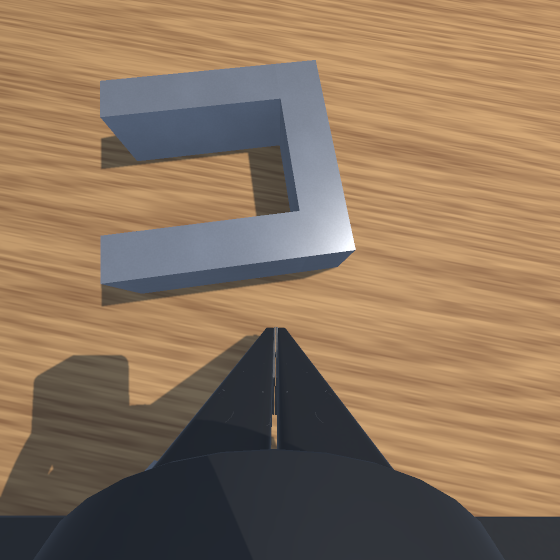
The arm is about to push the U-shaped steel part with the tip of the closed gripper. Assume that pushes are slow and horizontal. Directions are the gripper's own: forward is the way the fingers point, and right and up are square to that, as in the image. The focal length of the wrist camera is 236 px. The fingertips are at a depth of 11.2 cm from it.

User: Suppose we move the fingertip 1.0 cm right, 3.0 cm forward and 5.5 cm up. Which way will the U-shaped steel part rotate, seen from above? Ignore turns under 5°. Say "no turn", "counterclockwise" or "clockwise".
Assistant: counterclockwise
